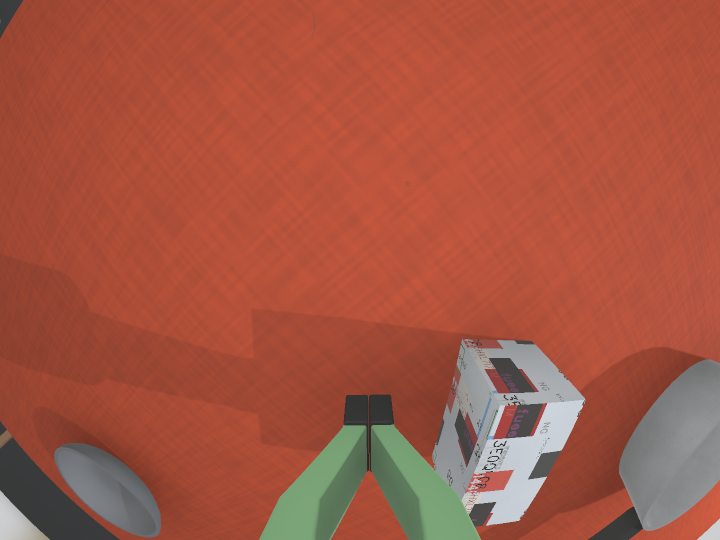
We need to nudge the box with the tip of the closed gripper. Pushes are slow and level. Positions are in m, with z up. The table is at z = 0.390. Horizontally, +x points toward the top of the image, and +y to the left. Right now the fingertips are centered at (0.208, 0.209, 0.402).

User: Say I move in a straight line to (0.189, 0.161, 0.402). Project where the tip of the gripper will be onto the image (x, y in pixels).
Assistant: (479, 446)

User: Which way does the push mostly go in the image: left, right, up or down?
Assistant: right

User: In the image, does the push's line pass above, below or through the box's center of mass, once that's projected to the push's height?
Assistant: Below it

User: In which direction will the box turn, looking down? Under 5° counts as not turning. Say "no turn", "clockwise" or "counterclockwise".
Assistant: counterclockwise

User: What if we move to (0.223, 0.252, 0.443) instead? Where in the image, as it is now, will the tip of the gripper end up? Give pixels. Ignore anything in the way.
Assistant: (221, 460)

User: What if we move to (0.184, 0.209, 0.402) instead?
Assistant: (367, 460)

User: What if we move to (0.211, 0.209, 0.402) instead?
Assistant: (368, 415)

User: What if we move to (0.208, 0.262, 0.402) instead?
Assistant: (240, 413)
